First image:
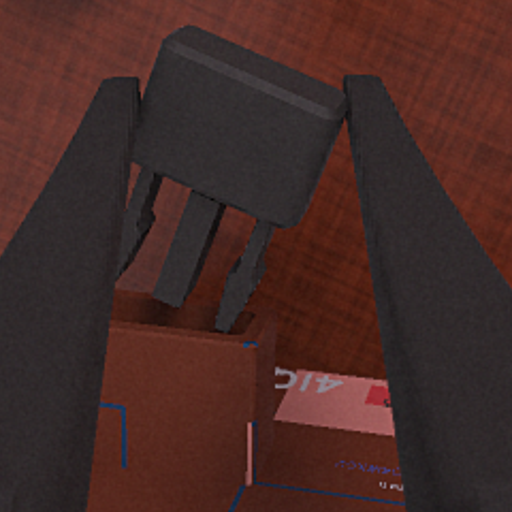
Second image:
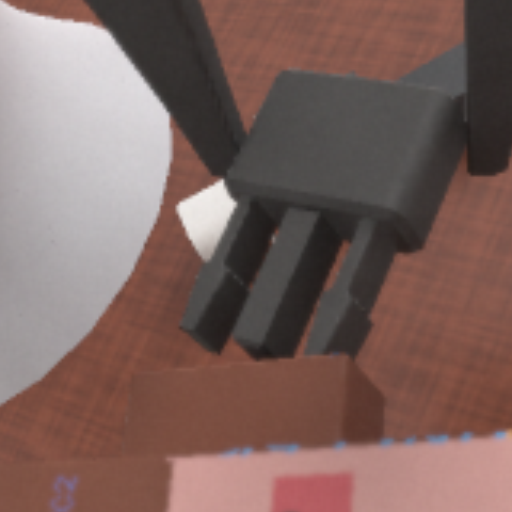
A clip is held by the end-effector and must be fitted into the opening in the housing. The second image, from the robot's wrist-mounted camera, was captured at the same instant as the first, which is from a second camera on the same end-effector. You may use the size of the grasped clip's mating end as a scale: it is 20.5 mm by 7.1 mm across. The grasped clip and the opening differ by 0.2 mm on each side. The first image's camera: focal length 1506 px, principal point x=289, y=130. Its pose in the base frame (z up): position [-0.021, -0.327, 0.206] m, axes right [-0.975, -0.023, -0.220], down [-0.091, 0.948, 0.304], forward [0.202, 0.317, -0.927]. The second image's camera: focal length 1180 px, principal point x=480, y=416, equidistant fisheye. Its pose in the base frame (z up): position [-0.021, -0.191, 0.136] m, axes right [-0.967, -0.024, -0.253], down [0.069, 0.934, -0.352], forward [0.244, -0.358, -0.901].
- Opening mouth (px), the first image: x=174, y=314
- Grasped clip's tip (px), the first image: x=172, y=293
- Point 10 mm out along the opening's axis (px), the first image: x=174, y=246
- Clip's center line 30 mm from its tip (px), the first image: x=247, y=98
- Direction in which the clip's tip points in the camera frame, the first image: [-0.34, 0.86, 0.37]
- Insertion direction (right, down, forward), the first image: [-0.02, 0.95, 0.32]
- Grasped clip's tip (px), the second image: x=258, y=356
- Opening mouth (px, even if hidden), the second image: x=258, y=384
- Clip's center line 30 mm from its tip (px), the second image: x=360, y=128
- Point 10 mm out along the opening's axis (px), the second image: x=266, y=301
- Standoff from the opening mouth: 3 mm
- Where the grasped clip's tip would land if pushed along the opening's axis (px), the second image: x=255, y=383
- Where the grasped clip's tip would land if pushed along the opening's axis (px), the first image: x=172, y=315
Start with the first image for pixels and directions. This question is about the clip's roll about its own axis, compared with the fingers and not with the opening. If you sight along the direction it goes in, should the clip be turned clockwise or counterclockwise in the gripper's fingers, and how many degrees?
Counterclockwise, 17 degrees
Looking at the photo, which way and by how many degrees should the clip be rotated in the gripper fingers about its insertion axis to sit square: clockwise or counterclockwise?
counterclockwise, 17°
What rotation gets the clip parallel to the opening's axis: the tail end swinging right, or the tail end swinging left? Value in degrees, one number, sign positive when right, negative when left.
-18
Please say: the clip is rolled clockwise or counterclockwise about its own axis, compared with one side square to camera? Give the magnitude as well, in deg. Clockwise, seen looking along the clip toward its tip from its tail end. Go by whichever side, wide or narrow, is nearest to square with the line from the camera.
Clockwise, 8°
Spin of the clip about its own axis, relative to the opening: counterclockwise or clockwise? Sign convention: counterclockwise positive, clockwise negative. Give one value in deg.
-1
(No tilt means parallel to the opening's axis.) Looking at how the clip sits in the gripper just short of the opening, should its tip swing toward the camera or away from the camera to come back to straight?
Its tip should swing 6° toward the camera.
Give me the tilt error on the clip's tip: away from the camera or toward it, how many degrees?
Away from the camera, 6°
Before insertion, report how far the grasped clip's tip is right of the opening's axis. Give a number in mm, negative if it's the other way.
0
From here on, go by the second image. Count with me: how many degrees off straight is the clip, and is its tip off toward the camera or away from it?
9 degrees, away from the camera.
